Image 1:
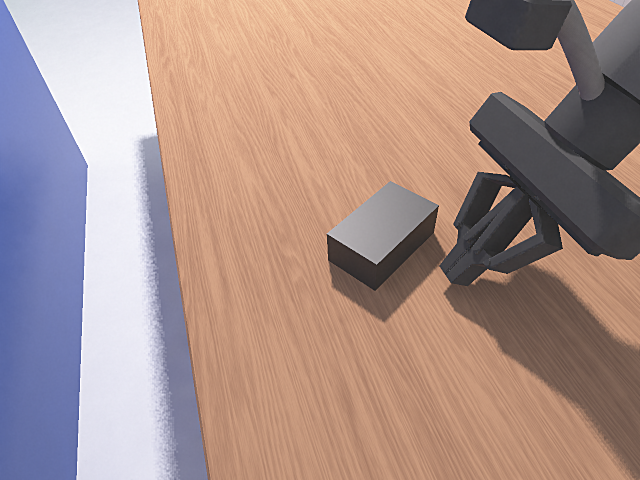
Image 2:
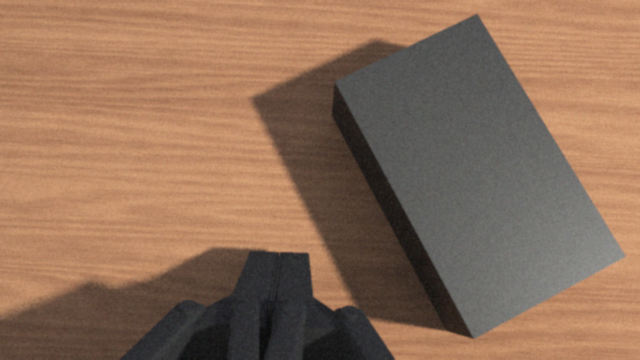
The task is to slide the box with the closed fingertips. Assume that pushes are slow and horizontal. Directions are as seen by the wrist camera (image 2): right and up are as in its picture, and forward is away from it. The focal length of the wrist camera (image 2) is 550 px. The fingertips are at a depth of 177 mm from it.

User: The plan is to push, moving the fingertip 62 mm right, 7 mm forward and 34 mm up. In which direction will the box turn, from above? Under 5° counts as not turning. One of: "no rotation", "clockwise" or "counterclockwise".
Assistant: no rotation

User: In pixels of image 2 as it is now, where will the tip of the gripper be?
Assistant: [465, 175]

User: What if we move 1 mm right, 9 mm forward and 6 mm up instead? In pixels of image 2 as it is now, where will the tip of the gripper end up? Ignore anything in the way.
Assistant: [285, 258]

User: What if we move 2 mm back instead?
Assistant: [278, 280]
